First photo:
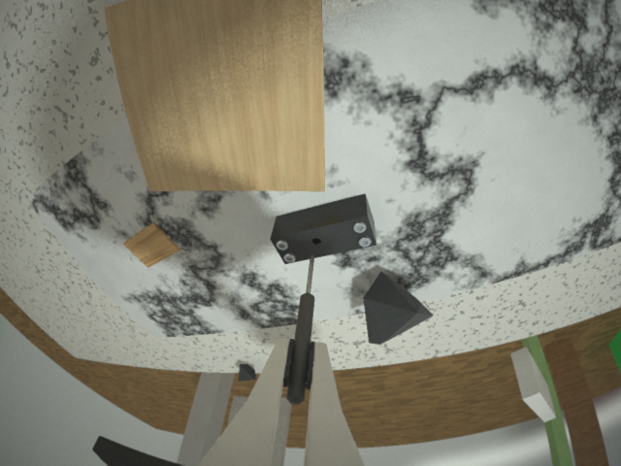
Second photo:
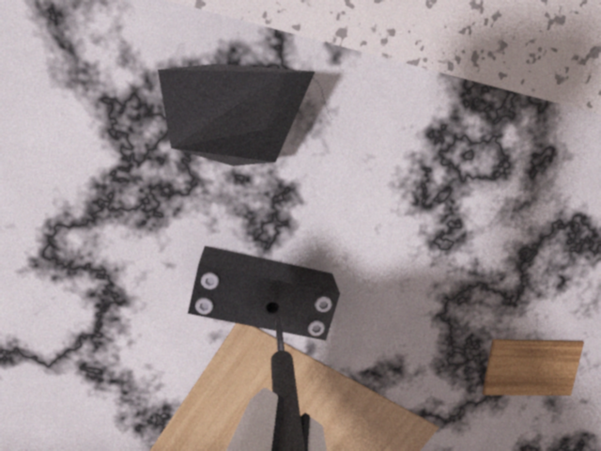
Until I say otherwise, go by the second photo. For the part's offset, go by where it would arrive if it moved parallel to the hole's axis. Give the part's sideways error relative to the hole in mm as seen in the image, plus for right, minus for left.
+2 mm
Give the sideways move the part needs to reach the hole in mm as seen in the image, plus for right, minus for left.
-2 mm
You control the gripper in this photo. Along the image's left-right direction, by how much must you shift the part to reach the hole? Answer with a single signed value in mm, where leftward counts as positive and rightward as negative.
+2 mm
